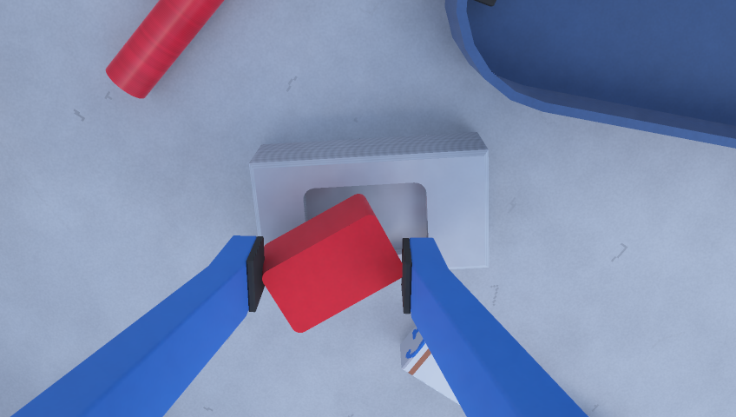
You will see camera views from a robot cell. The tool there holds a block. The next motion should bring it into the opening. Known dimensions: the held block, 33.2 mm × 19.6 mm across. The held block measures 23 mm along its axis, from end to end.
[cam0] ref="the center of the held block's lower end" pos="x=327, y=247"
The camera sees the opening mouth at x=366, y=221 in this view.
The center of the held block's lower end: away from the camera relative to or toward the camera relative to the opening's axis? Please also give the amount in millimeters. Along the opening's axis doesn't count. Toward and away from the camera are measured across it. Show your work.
Leading end at x=327, y=247, opening at x=366, y=221
Gap along the axis ≈ 4.4 mm
Pushed straight in, it lands at x=328, y=241
Its miss has a component of 24.2 px away from the camera
Scale that way ≈ 3.19 px/mm
Offset = 24.2 / 3.19 = 7.6 mm
So: 7.6 mm away
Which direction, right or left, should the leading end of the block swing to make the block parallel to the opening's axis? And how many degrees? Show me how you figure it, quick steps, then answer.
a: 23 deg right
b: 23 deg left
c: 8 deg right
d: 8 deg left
Leading end at x=327, y=247
20 mm back along its center line: x=333, y=271
If it were straight, that would be at x=322, y=276
The difference has a component of 10.9 px right
At about 3.84 px/mm, that's 10.9 / 3.84 = 2.8 mm
Its tail end leans asin(2.8 / 20) = 8° that way, so its leading end points left
So: c
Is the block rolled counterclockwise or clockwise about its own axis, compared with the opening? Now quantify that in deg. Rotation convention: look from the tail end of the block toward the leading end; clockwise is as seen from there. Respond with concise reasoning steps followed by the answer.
Across its leading end, its midline runs from x=277, y=275 to x=377, y=219
Matched to the opening, that would run from x=269, y=253 to x=384, y=241
So it's rolled about 24° counterclockwise
So: 24 deg counterclockwise
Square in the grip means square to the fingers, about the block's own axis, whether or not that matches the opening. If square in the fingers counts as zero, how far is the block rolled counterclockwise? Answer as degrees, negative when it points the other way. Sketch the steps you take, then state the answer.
Across its leading end, its midline runs from x=277, y=275 to x=377, y=219
Square in the fingers, that would run from x=269, y=249 to x=384, y=245
So it's rolled about 29° counterclockwise
So: 29
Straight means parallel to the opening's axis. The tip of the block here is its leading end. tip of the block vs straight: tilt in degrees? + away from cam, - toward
+5°
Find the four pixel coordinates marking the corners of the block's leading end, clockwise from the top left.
x=259, y=247, x=361, y=190, x=393, y=247, x=293, y=302
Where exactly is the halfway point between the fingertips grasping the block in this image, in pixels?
x=333, y=260
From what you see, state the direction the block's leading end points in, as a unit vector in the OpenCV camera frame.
[-0.14, -0.26, 0.96]
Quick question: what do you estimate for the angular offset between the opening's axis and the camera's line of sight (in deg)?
20
